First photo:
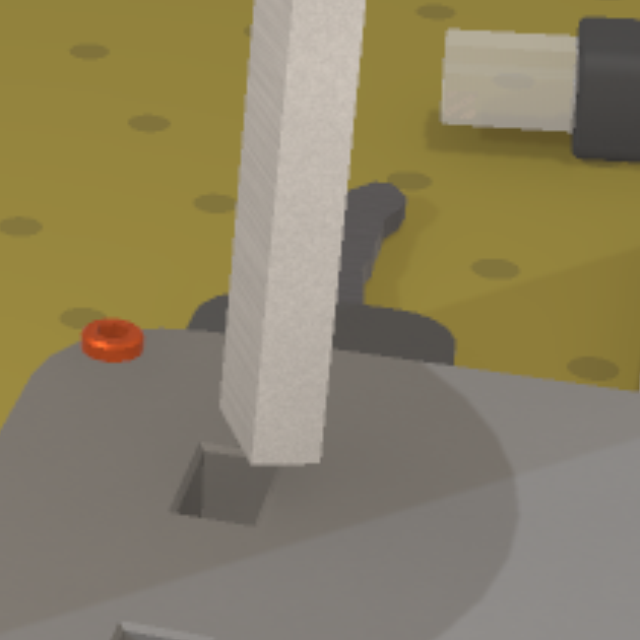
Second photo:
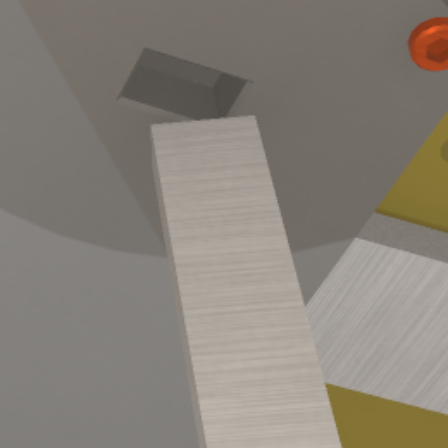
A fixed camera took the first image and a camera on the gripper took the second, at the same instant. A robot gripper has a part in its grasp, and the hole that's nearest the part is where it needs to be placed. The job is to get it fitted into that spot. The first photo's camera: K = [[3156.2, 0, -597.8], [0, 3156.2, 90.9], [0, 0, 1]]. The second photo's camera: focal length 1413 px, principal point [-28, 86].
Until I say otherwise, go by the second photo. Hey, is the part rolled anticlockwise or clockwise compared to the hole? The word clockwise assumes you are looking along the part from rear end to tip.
anticlockwise

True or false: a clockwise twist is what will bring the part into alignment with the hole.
True

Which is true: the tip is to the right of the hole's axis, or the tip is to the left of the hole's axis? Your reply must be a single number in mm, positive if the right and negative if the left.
1.0

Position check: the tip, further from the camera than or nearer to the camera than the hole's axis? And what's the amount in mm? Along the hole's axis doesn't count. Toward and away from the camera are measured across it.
3.7 mm further

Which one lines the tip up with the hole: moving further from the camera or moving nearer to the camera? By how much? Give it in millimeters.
3.7 mm nearer

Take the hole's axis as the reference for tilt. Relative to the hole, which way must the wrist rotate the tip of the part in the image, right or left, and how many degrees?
Right, 2 degrees

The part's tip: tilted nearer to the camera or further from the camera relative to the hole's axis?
nearer

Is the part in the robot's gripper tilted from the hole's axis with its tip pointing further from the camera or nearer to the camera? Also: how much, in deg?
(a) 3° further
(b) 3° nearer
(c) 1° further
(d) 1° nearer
b
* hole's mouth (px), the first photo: [228, 483]
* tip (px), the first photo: [268, 435]
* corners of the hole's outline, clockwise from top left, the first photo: [204, 445], [279, 457], [253, 523], [175, 510]
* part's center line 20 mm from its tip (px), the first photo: [289, 212]
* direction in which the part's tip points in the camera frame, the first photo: [0.02, 0.93, 0.36]
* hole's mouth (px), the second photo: [184, 92]
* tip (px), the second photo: [202, 140]
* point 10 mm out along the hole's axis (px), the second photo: [194, 156]
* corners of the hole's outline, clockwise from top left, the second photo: [147, 52], [247, 84], [220, 130], [121, 99]
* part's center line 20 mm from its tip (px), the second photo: [235, 292]
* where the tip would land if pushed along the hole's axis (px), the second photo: [199, 119]
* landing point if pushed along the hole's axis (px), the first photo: [267, 471]
